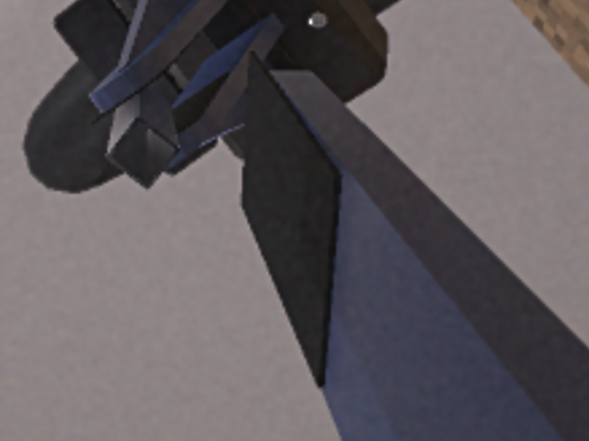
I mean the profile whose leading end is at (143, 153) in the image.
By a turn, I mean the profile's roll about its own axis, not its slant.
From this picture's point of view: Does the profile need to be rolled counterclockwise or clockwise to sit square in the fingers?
clockwise
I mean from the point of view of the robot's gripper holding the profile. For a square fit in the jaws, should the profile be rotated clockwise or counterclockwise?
counterclockwise
